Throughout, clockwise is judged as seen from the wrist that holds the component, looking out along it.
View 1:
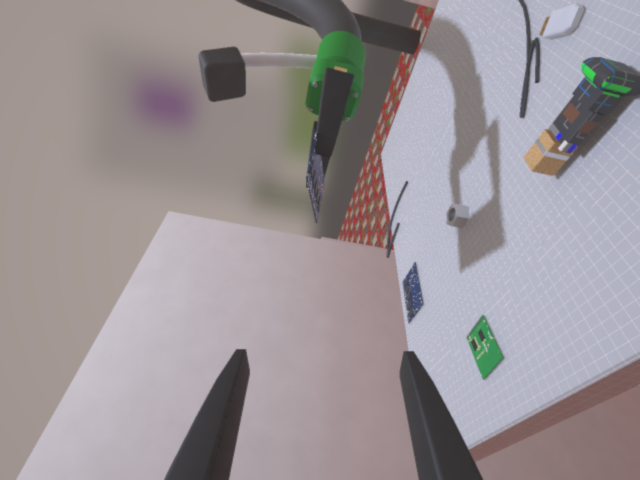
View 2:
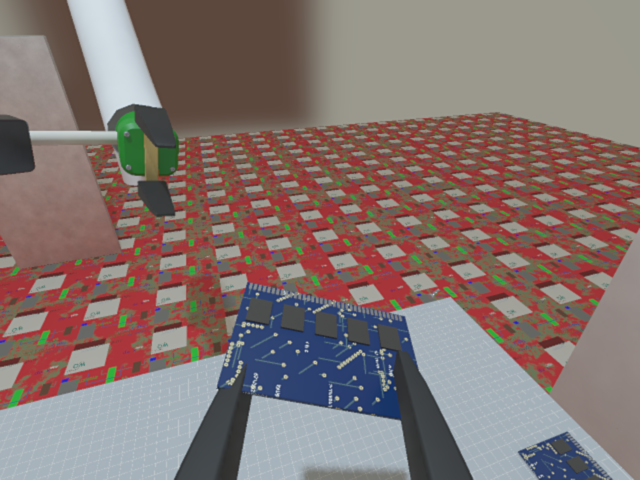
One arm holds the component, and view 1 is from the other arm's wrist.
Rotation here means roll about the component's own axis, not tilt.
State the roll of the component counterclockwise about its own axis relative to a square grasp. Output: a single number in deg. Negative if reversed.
-15.7

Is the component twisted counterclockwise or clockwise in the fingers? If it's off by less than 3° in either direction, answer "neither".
Clockwise
